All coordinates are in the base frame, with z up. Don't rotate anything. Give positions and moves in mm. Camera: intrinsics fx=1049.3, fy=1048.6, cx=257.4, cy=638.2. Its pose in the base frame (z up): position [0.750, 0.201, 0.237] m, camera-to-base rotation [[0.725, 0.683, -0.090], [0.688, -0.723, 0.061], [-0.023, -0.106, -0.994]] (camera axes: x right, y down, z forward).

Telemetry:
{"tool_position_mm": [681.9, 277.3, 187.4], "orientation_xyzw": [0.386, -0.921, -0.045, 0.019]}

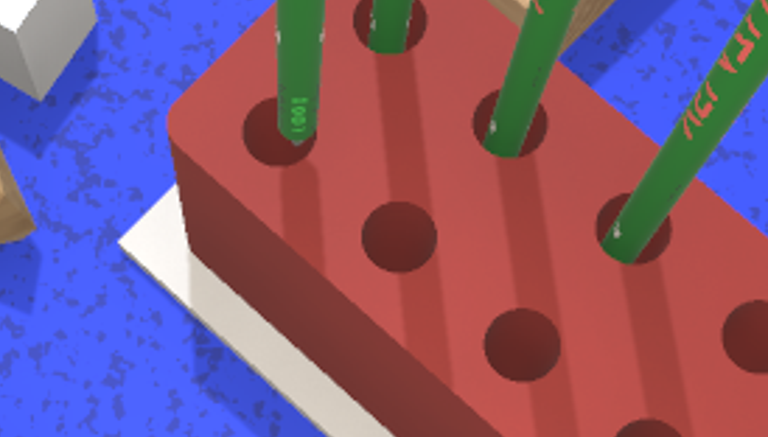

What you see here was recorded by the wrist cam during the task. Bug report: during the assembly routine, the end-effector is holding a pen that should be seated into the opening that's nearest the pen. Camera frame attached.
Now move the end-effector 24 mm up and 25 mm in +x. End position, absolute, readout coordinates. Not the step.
[706.9, 277.3, 211.4]

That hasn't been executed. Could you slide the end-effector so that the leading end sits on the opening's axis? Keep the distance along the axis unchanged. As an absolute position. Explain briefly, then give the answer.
Now at [681.9, 277.3, 187.4]
Move by [-4.3, -0.2, 0.0]
x: 681.9 - 4.3 = 677.6
y: 277.3 - 0.2 = 277.1
z: 187.4 + 0.0 = 187.4
So: [677.6, 277.1, 187.4]

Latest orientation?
[0.386, -0.921, -0.045, 0.019]
